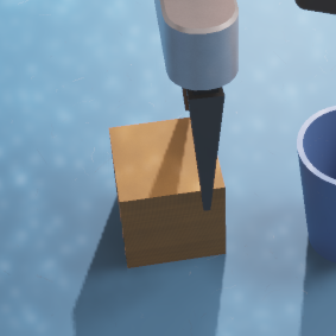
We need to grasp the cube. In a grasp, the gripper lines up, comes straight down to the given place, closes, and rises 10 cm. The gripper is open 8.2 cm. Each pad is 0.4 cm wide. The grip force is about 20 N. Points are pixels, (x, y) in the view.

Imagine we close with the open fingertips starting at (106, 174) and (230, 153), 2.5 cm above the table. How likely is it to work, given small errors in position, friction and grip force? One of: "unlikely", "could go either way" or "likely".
likely
